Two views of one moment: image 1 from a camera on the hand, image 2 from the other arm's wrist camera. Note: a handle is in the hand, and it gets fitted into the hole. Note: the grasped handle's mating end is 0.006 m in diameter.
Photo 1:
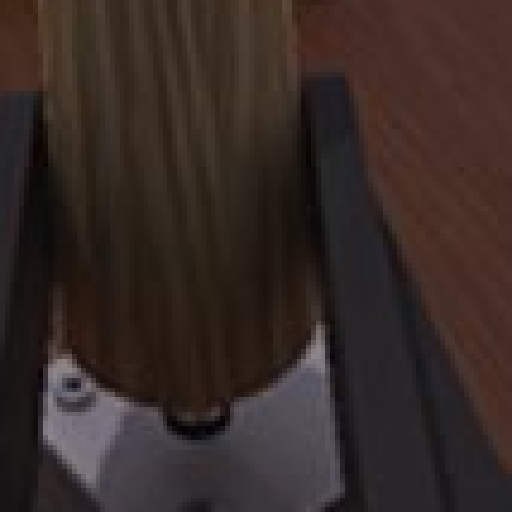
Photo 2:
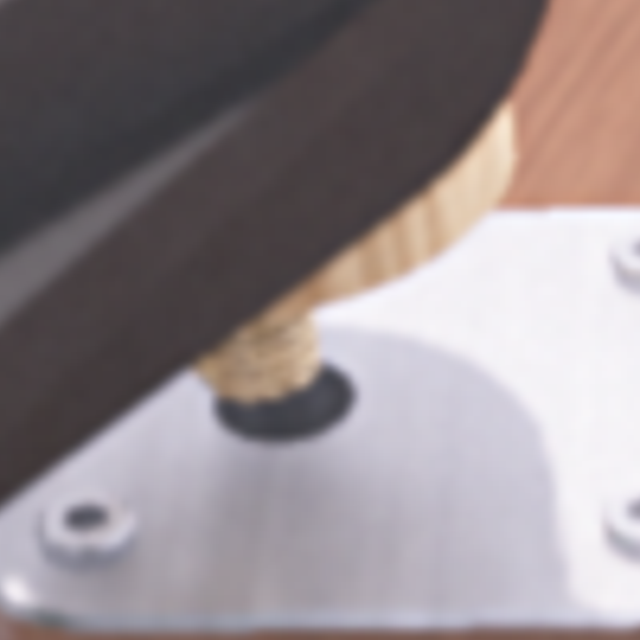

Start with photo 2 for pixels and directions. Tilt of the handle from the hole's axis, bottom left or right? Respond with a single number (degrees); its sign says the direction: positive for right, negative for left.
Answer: 0

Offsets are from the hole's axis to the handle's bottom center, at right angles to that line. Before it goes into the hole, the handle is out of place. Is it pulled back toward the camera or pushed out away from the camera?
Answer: Pulled back

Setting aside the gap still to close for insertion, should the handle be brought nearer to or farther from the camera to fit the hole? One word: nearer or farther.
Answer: farther

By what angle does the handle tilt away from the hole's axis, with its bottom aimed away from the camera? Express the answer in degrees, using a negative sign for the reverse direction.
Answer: 0

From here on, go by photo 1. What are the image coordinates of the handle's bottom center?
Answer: x=197, y=400

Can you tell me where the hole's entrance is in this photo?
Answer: x=197, y=413

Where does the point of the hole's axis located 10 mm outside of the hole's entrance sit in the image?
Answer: x=191, y=330

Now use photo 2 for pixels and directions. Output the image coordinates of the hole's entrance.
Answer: x=284, y=399

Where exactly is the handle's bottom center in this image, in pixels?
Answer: x=256, y=362

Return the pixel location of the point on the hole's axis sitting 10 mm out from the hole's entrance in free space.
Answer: x=266, y=220

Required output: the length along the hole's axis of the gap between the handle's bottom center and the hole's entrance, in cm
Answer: 0.3 cm

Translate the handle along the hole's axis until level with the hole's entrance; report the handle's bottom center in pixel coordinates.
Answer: x=262, y=418

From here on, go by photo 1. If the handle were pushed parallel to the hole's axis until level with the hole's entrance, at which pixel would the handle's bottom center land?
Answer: x=199, y=427

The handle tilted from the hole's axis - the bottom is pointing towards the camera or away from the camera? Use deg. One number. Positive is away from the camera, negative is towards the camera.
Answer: 0

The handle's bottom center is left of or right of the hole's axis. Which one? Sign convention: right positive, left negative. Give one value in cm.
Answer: 0.0
